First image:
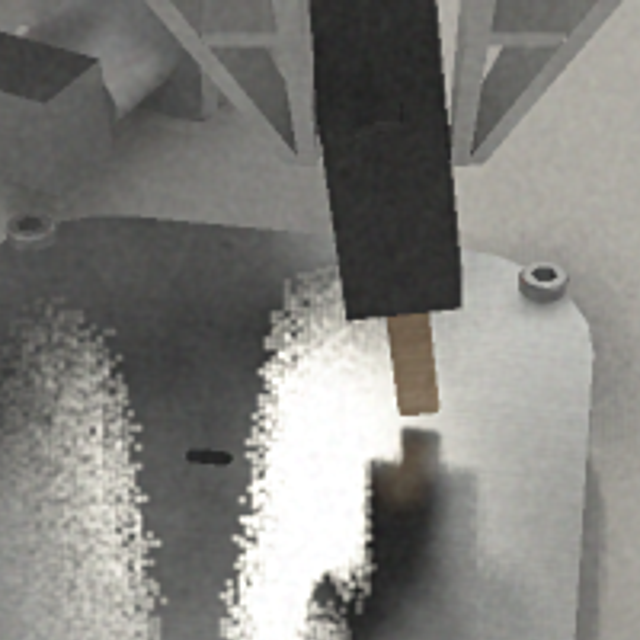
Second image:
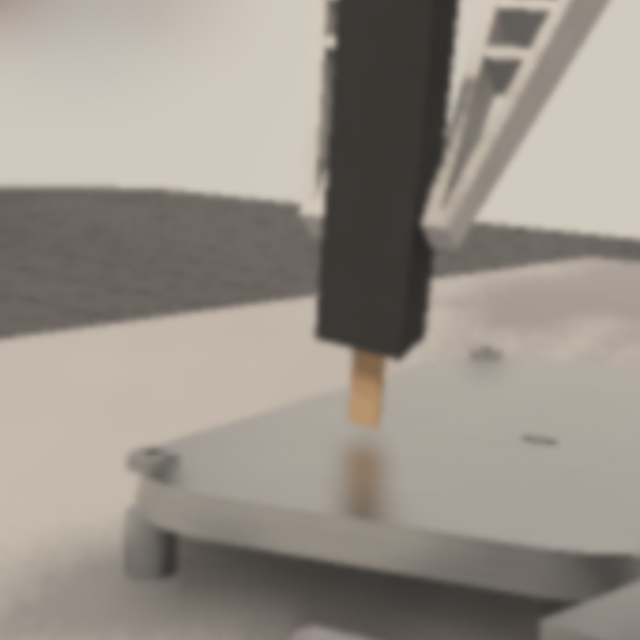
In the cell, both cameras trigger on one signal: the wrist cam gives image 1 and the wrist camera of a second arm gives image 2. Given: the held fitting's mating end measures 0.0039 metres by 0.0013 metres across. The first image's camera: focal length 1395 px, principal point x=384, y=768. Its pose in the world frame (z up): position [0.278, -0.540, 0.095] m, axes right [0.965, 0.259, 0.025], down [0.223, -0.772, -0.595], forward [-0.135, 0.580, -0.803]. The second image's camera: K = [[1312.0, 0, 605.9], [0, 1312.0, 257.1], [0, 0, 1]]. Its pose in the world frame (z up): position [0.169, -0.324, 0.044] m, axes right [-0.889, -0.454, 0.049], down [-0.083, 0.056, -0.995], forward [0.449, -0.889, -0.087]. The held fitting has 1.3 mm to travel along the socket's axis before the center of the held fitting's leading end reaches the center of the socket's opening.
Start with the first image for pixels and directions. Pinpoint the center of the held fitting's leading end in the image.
x=419, y=412
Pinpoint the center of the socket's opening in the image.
x=208, y=457
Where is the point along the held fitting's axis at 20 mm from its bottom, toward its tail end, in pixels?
x=392, y=186
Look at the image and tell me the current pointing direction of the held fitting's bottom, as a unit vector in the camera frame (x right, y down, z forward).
[0.13, 0.77, 0.62]
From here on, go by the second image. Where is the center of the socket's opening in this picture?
x=539, y=440
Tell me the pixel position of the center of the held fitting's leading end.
x=363, y=422
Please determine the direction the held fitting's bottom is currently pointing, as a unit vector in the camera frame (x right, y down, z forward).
[-0.14, 0.92, 0.36]
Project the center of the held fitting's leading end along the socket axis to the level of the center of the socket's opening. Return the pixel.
x=363, y=434
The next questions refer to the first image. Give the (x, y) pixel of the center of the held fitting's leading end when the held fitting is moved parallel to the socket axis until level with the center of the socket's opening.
x=418, y=423
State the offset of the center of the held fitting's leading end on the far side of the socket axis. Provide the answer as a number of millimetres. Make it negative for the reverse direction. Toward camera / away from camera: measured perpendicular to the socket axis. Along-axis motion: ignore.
4
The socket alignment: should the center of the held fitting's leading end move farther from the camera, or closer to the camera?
closer
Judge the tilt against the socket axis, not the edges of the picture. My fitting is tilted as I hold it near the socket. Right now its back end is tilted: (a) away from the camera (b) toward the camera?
a
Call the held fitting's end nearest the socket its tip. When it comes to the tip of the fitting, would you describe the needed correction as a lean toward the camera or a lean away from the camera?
Away
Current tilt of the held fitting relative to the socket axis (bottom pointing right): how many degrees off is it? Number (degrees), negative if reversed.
8
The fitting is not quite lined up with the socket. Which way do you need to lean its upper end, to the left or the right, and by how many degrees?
To the right, 8°
